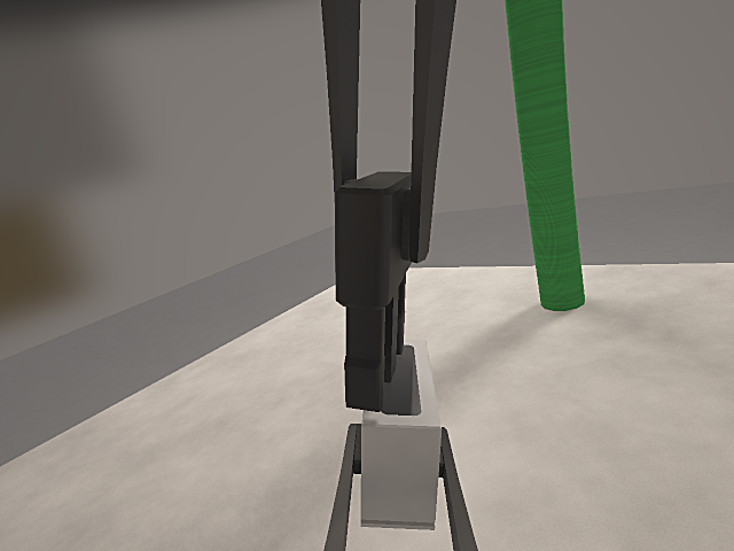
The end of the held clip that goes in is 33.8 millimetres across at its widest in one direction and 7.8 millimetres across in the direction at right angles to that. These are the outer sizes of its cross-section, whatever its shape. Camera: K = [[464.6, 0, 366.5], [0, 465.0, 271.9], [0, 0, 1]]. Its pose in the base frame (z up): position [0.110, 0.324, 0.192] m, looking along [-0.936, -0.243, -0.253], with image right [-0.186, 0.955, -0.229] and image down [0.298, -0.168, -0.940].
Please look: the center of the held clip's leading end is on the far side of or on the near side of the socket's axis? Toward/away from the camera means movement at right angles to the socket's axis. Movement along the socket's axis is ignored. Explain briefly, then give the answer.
Leading end at (377, 375), socket at (399, 375)
Gap along the axis ≈ 3.0 mm
Pushed straight in, it lands at (377, 385)
Its miss has a component of 11.7 px to the near side
Scale that way ≈ 2.05 px/mm
Offset = 11.7 / 2.05 = 5.7 mm
Answer: Near side
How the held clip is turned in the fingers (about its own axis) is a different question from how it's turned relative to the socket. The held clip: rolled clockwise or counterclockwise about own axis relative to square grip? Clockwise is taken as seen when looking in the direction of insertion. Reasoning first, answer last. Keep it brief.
Across its leading end, its midline runs from (362, 372) to (393, 377)
Square in the fingers, that would run from (365, 370) to (390, 380)
So it's rolled about 24° counterclockwise
Answer: Counterclockwise
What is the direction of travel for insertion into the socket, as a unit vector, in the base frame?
[0.01, -0.24, -0.97]
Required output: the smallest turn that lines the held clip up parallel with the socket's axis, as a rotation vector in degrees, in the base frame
[0, 0, 0]
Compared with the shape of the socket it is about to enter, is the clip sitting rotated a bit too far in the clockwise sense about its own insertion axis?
Yes
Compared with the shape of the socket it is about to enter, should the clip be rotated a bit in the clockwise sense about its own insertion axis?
No
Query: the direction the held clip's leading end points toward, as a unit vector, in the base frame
[0.01, -0.24, -0.97]
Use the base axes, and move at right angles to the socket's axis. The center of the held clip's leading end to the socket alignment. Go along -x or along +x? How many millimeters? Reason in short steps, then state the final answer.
Move right ≈ 5.4 mm, along [-0.13, 0.96, -0.24]
Move to the far side ≈ 5.7 mm, along [-0.99, -0.13, 0.02]
x: 5.4 × -0.13 + 5.7 × -0.99 = -6.3 mm
Answer: -x, 6.3 mm
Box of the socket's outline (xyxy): [380, 344, 421, 416]
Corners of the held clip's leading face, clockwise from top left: (375, 346), (403, 349), (380, 412), (344, 407)
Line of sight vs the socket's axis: 61 deg
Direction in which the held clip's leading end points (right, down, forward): [-0.01, 0.96, 0.29]
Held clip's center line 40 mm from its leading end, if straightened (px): (381, 211)
